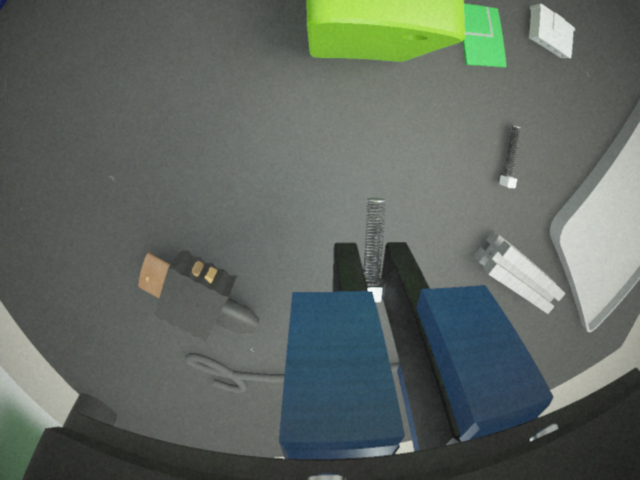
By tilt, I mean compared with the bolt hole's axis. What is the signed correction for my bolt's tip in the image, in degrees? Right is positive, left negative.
2°

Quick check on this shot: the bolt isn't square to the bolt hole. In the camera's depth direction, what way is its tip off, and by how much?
Away from the camera, 10°

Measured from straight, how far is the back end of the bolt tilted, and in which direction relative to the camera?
10°, toward the camera

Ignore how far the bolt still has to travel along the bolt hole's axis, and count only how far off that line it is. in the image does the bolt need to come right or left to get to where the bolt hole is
right
